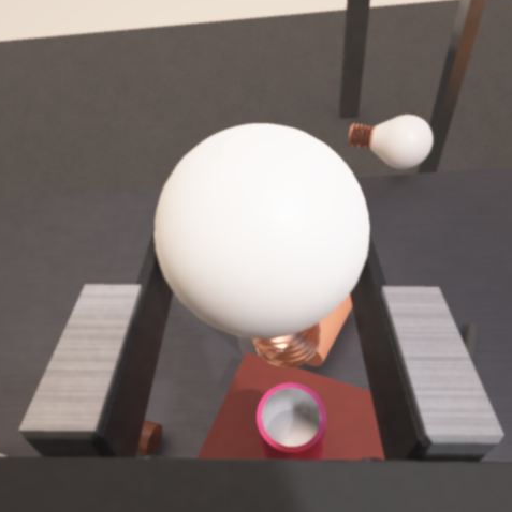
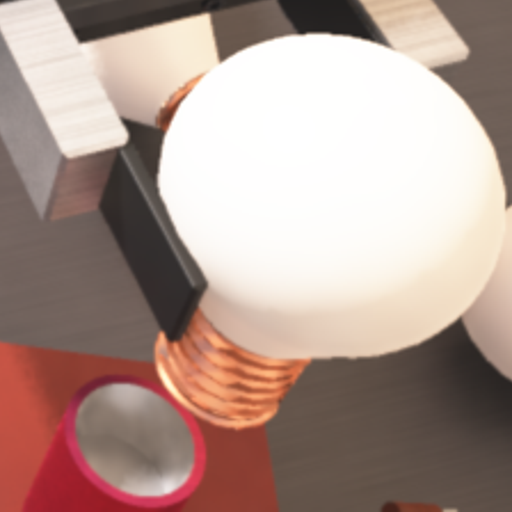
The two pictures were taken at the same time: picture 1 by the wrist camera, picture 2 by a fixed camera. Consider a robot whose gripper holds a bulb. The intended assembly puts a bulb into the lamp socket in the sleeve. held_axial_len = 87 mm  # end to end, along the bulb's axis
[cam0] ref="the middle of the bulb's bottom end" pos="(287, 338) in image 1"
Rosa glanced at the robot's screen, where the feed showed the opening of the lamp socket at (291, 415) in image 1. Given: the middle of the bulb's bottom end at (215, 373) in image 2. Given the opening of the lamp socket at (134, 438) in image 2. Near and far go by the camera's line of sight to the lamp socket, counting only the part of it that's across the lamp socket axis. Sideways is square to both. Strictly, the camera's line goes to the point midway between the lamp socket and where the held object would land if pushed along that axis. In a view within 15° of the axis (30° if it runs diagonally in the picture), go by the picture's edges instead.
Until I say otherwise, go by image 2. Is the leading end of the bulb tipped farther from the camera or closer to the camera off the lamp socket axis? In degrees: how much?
6 degrees closer
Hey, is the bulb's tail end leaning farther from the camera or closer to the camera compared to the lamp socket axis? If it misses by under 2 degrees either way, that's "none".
Farther
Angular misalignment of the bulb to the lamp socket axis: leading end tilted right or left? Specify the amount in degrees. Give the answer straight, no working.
1 degree left
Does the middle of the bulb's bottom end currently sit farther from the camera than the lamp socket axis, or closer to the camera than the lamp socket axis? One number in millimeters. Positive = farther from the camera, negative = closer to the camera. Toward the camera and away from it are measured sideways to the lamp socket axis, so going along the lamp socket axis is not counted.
-6.3
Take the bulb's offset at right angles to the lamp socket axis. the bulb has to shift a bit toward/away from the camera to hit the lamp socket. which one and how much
away, 6.3 mm
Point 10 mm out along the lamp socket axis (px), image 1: (290, 406)
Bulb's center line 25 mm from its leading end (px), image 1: (278, 302)
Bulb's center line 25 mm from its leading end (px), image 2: (258, 302)
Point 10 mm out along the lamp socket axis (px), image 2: (145, 418)
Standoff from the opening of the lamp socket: 49.8 mm
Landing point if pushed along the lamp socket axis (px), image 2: (153, 479)
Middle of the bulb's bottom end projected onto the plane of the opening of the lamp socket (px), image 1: (290, 395)
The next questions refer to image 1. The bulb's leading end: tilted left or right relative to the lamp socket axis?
Right
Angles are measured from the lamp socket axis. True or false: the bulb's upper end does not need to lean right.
false
